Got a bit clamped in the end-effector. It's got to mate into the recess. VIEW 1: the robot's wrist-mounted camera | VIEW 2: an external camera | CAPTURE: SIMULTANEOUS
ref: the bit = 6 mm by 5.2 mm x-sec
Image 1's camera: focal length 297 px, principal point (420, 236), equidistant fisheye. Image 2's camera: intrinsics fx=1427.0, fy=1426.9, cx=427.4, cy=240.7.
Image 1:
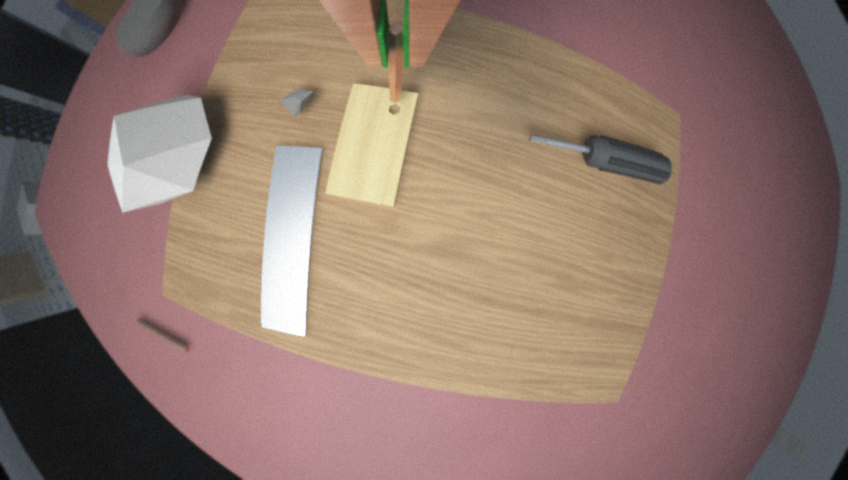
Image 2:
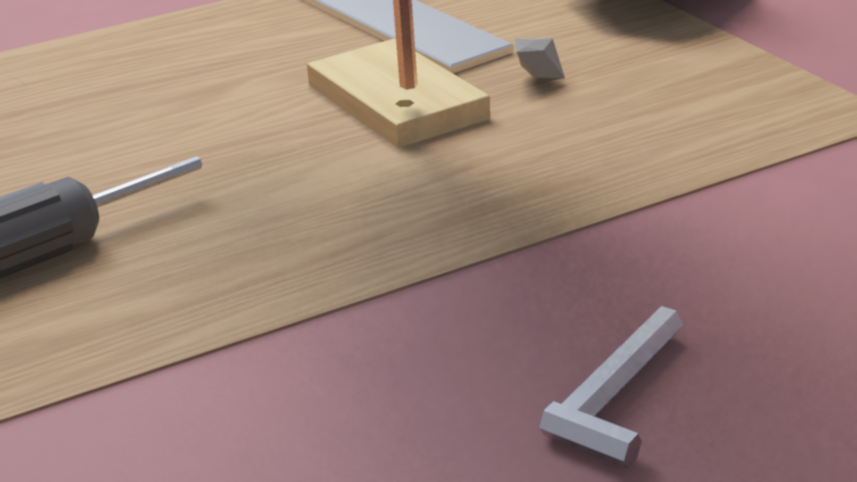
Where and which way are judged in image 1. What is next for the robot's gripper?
Tilt the bit's top 3° left, pivoting on its leading end. Roll it 11° clockwise, as seen from its top. Shift the bit 0.001 m left and 0.003 m towards the camera. Then slide it straight in.
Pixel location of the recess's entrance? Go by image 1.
(394, 109)
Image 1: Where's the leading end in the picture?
(395, 98)
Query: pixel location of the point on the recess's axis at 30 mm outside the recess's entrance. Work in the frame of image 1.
(391, 83)
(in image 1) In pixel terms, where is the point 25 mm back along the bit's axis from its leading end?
(395, 73)
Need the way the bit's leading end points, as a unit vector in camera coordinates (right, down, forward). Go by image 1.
[-0.08, -0.01, 1.00]
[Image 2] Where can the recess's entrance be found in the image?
(404, 103)
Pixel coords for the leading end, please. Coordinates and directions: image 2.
(408, 86)
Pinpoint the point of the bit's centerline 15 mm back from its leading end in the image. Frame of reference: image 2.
(405, 43)
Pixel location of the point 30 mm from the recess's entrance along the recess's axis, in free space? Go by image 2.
(399, 16)
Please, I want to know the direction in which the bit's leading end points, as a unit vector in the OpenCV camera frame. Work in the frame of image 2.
[0.06, 0.83, 0.56]
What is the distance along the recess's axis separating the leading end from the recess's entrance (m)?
0.007
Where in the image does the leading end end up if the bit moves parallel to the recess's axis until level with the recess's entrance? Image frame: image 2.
(410, 106)
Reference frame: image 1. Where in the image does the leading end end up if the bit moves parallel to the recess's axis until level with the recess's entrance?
(395, 103)
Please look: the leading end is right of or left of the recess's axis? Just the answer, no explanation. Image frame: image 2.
Right
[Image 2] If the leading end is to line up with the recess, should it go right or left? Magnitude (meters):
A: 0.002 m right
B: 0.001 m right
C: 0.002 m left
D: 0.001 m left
C
